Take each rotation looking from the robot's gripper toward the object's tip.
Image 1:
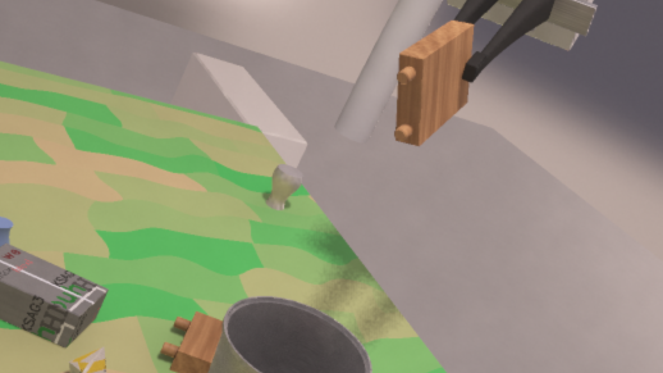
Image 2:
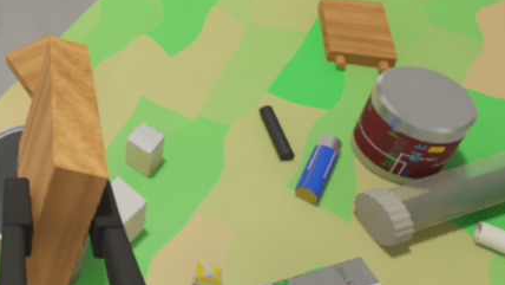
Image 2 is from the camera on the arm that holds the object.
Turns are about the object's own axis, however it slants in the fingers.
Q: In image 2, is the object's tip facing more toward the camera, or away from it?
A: Away
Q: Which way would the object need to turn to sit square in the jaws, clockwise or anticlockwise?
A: Anticlockwise
